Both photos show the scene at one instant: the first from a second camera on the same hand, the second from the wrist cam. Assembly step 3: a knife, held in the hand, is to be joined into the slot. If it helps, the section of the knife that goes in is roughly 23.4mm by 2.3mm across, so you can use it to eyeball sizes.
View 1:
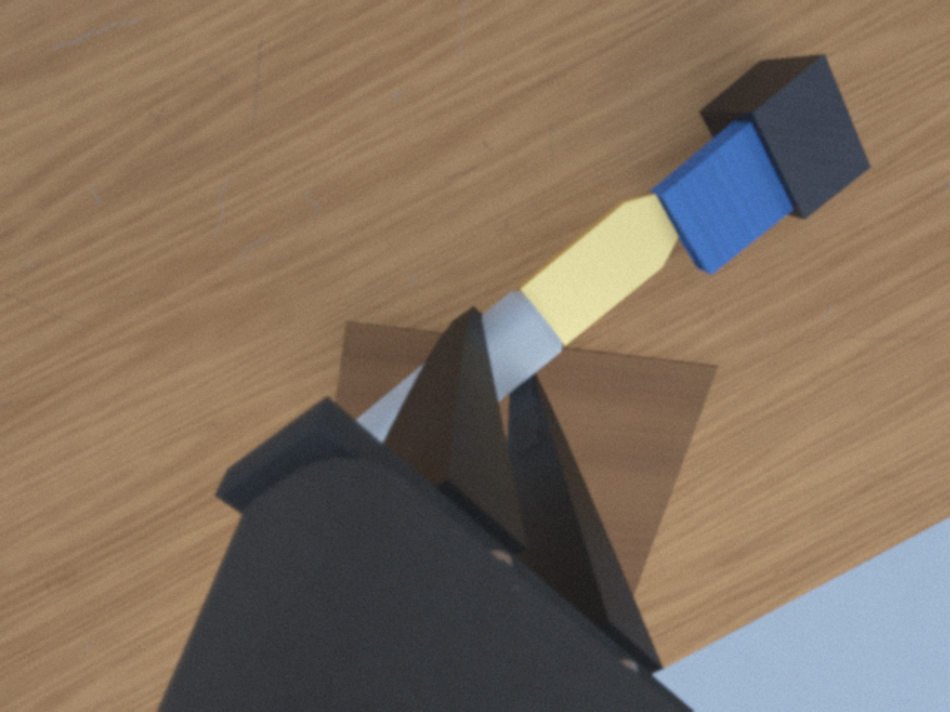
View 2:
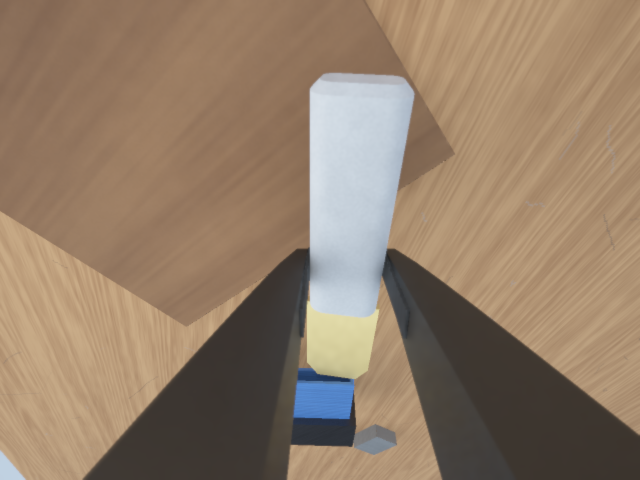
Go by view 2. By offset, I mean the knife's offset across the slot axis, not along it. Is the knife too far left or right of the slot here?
right
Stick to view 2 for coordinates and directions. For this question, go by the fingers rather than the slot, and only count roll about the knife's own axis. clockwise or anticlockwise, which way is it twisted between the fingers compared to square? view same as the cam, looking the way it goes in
clockwise
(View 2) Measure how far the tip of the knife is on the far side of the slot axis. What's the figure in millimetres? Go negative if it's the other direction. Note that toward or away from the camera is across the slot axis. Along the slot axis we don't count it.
0.5
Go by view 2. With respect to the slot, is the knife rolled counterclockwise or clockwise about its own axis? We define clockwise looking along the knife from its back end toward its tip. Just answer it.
clockwise
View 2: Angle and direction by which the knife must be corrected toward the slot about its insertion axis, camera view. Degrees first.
7° counterclockwise
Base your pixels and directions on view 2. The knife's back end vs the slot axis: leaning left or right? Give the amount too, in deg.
0 degrees
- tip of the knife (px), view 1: (665, 215)
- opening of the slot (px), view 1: (680, 234)
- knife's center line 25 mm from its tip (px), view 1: (592, 275)
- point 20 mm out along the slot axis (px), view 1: (622, 281)
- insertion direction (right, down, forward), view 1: [0.77, -0.63, -0.10]
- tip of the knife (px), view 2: (336, 375)
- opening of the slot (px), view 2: (318, 375)
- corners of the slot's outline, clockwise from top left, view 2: (287, 370), (350, 371), (350, 382), (286, 380)
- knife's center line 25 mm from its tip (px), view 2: (339, 336)
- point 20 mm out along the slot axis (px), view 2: (319, 345)
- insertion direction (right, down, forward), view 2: [-0.02, 0.80, 0.59]
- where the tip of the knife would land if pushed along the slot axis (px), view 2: (336, 376)
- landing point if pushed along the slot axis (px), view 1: (667, 213)
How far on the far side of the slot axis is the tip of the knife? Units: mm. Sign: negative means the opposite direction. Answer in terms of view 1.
-3.1
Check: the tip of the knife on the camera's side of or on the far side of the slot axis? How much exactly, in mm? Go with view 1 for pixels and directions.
3.1 mm to the camera's side
